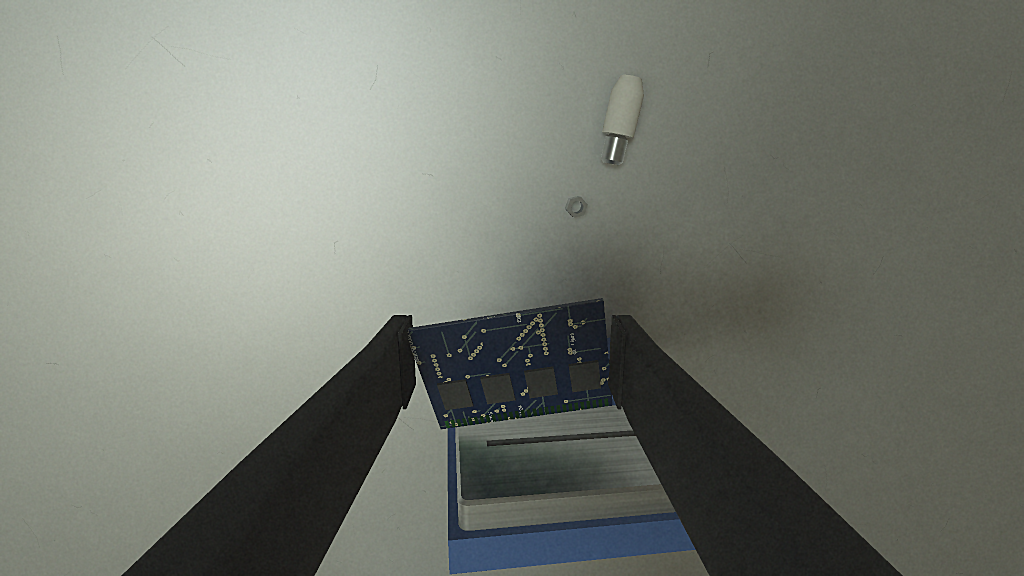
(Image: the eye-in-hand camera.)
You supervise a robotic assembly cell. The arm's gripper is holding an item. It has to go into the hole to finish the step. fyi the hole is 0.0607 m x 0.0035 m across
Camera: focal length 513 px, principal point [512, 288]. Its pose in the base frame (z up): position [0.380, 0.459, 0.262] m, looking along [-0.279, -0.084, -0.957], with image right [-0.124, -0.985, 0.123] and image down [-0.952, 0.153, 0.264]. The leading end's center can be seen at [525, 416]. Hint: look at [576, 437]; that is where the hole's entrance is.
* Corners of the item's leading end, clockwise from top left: [443, 425], [609, 402], [610, 406], [443, 429]
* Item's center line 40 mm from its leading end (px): [504, 324]
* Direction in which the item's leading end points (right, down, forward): [0.17, 0.82, 0.55]
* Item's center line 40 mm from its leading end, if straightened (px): [526, 303]
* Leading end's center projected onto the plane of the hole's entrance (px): [525, 433]
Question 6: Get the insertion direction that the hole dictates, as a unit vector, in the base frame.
[-0.99, 0.12, 0.00]
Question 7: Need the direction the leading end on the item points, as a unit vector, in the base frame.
[-0.95, -0.09, -0.29]
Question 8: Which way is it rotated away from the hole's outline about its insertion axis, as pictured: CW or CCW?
CW
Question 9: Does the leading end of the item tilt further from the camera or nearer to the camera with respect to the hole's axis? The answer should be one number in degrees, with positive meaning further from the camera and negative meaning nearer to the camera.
19
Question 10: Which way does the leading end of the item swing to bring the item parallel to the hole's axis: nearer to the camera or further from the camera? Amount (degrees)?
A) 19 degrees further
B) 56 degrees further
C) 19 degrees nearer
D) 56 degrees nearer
C
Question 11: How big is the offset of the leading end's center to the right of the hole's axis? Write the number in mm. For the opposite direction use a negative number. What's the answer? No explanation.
-17
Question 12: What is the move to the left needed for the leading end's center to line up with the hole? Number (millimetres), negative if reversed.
-17
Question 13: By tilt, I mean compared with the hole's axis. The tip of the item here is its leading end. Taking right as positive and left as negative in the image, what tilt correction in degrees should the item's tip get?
-8°
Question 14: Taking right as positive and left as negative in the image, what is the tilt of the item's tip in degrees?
8°
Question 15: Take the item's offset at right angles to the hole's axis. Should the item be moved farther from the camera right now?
No
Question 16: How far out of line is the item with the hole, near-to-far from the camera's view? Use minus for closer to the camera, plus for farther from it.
+1 mm
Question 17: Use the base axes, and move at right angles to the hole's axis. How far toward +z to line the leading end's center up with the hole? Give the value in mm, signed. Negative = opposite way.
4
